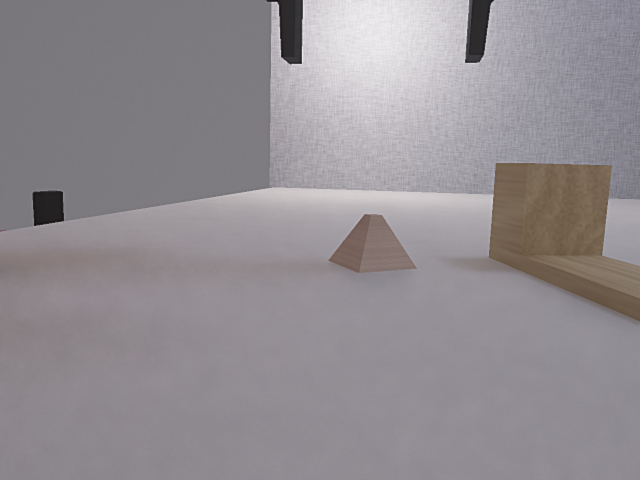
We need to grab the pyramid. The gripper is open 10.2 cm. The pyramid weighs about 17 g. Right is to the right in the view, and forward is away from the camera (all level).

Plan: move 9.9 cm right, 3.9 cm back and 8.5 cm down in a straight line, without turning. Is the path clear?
Yes
